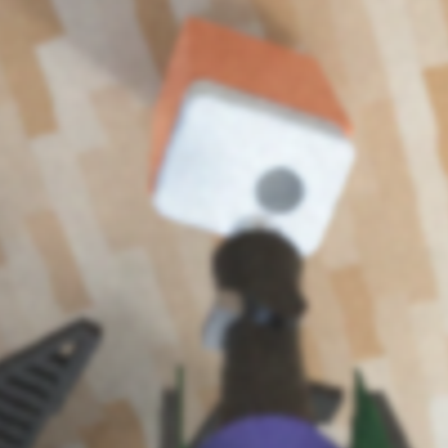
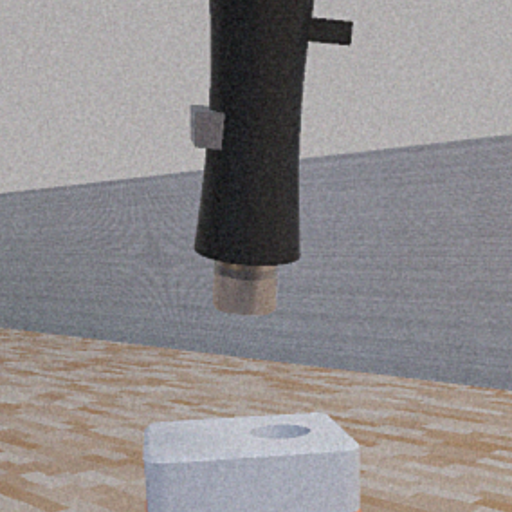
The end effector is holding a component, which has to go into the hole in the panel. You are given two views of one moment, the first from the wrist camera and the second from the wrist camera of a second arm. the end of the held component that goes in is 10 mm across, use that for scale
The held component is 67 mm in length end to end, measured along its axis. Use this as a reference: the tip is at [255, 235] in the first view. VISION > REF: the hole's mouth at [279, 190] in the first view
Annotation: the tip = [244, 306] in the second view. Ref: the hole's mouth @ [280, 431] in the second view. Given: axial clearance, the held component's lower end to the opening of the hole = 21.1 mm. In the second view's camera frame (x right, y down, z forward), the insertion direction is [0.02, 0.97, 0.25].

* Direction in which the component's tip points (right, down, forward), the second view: [-0.09, 0.88, 0.47]
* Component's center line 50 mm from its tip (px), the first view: [267, 444]

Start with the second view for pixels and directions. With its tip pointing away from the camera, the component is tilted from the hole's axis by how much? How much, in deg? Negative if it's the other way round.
14

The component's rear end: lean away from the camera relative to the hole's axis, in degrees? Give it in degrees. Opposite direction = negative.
-14
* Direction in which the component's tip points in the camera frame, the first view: [0.03, -0.75, 0.66]
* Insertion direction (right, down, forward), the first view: [0.01, -0.56, 0.83]

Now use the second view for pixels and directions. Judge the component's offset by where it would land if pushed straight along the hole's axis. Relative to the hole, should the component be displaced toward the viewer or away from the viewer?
Away from the viewer

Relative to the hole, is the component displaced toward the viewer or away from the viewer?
Toward the viewer
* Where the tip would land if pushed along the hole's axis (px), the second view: [249, 437]

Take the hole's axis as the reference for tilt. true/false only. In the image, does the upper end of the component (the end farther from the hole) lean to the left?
false

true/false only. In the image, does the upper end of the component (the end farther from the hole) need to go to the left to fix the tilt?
true
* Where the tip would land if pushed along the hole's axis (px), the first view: [248, 195]
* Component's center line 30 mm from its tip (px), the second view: [256, 97]
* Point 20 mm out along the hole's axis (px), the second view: [276, 310]

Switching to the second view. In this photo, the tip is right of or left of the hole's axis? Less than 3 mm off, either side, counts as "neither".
Left

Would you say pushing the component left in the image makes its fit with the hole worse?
Yes
